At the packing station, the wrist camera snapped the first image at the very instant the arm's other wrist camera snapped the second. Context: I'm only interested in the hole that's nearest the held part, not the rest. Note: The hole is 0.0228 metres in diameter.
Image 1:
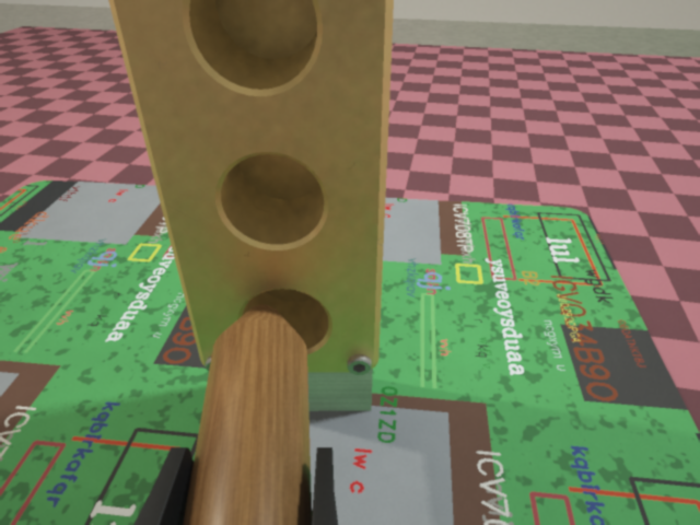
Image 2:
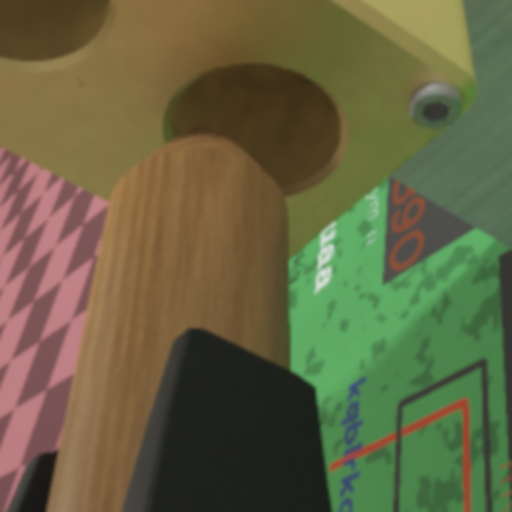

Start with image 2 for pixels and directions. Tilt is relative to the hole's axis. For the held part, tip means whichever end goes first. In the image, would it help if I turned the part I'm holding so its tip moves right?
Yes
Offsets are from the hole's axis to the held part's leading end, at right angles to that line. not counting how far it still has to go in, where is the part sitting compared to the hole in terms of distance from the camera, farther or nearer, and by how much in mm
farther, 2.2 mm
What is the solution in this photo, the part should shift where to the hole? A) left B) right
B
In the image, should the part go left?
No
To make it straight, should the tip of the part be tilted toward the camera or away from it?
The tip should be tilted 4.2° toward the camera.
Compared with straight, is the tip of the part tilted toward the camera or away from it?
The tip is tilted 4.2° away from the camera.
